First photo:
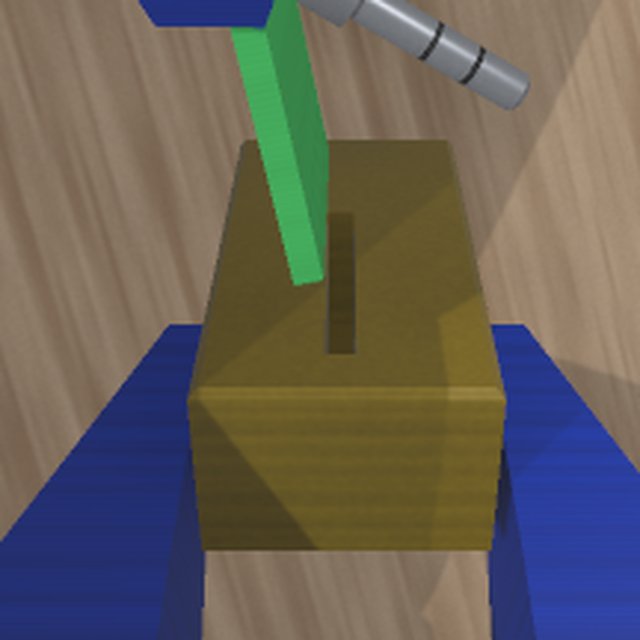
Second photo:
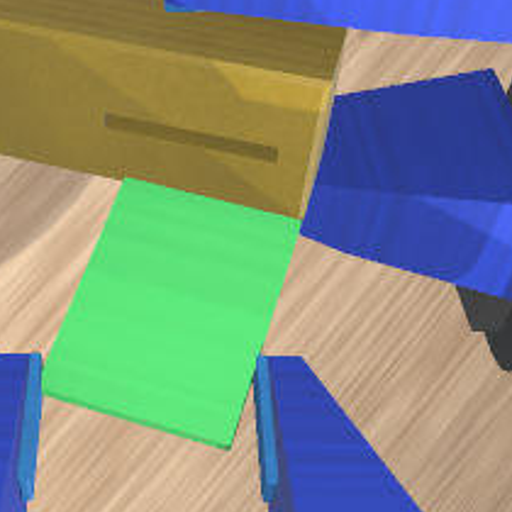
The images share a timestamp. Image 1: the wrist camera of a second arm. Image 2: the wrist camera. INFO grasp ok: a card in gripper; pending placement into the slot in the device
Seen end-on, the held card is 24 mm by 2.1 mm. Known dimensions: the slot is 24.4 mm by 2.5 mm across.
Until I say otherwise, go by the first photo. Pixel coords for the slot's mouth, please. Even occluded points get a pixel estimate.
(340, 276)

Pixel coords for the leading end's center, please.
(314, 212)

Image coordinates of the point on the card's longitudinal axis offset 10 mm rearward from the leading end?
(286, 91)

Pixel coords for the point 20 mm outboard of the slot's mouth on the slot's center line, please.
(340, 52)

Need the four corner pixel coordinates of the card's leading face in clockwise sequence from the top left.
(306, 158), (329, 153), (324, 282), (294, 287)

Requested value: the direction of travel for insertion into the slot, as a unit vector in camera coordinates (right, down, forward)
[0.00, 0.84, 0.53]

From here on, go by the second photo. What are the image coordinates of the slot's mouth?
(189, 137)

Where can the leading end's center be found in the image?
(211, 201)

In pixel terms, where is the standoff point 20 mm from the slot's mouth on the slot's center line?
(146, 240)

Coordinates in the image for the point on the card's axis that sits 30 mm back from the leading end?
(136, 404)

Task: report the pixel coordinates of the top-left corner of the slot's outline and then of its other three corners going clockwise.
(104, 112), (278, 148), (276, 162), (105, 127)

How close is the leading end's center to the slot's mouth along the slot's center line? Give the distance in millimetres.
9.0 mm

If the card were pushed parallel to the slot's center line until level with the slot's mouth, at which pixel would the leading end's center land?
(228, 157)

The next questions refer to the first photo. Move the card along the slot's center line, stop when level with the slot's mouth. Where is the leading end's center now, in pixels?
(316, 309)

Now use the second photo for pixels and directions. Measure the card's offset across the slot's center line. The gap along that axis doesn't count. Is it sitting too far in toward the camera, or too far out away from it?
Too far out away from it

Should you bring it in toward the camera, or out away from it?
In toward the camera

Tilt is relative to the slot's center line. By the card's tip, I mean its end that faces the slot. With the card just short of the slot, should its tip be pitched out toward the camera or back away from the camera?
Back away from the camera

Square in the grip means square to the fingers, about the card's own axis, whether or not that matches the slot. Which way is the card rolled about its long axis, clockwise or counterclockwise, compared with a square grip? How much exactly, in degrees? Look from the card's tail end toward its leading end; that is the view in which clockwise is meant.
counterclockwise, 4°
